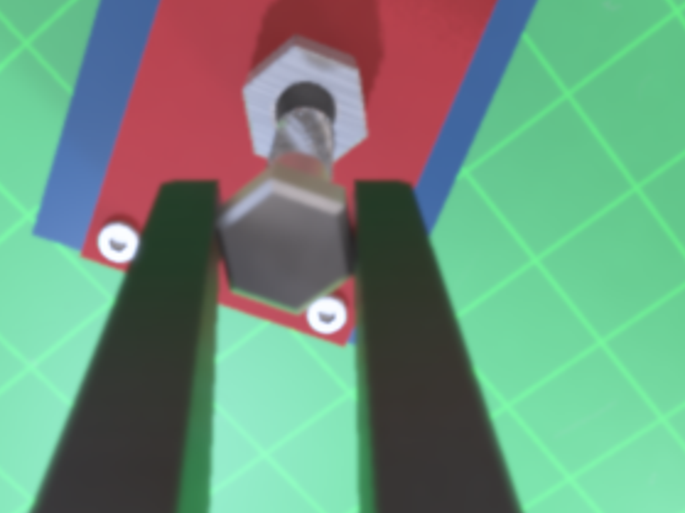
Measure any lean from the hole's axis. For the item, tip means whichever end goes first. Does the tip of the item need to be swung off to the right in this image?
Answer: No.
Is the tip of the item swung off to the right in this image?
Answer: Yes.
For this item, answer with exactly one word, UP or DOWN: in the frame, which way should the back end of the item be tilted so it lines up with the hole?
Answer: UP
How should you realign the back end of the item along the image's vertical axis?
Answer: Tilt it up
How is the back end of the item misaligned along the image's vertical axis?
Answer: Tilted down
